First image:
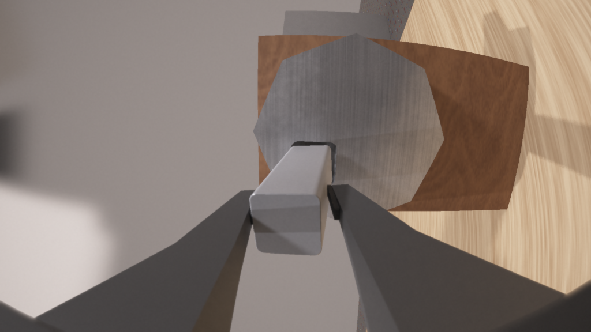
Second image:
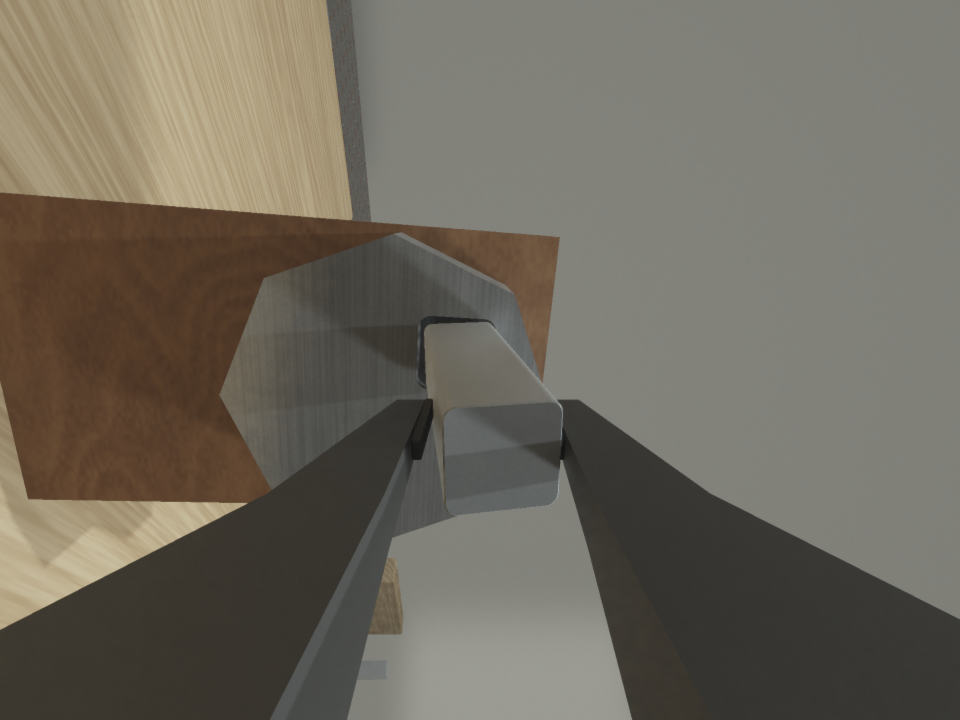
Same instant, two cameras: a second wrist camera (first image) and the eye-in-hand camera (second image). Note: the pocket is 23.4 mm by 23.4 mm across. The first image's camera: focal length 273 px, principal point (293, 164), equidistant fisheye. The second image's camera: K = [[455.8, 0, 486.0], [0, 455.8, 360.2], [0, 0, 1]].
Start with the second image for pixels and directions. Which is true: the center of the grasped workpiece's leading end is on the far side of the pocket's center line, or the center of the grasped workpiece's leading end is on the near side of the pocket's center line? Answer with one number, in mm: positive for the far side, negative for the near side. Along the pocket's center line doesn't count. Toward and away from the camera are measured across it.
-0.1

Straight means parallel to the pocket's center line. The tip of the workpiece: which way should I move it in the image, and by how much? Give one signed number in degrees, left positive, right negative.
-5°

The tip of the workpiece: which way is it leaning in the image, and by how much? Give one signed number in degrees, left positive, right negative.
5°

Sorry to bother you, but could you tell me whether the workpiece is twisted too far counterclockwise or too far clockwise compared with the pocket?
Counterclockwise

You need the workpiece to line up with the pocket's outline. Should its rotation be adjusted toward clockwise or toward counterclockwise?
It should be adjusted toward clockwise.

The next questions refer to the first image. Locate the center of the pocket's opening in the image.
(313, 163)

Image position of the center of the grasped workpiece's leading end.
(311, 165)

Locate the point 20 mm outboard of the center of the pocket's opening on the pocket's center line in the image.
(312, 176)

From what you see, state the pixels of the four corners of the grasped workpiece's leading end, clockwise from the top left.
(289, 146), (331, 145), (332, 184), (292, 184)

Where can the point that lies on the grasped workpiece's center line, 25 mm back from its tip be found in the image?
(304, 182)

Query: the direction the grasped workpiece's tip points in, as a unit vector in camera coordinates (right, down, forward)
[0.18, -0.28, 0.94]

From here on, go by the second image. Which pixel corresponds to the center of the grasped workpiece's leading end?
(459, 356)

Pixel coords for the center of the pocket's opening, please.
(455, 354)

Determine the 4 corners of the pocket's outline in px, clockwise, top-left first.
(418, 315), (496, 319), (490, 392), (416, 389)

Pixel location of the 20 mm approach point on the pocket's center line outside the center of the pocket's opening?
(457, 375)

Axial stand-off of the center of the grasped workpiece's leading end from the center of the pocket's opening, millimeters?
2.2 mm

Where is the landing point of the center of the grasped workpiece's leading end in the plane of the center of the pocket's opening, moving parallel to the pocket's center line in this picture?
(459, 354)

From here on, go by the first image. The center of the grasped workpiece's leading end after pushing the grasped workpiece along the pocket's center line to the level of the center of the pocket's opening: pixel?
(311, 164)

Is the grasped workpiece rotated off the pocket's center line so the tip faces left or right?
right

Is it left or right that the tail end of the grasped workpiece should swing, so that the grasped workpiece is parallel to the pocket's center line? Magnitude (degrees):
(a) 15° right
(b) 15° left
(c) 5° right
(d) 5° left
c
